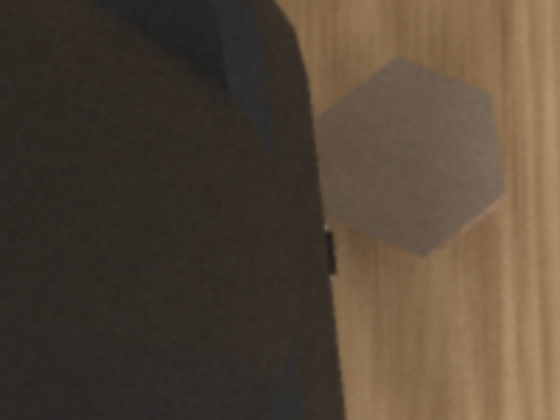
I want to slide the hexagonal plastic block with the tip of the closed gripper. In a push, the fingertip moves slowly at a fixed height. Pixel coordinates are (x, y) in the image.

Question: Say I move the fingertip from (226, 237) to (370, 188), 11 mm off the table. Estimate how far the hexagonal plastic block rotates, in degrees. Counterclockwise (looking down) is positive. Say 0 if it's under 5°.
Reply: 0
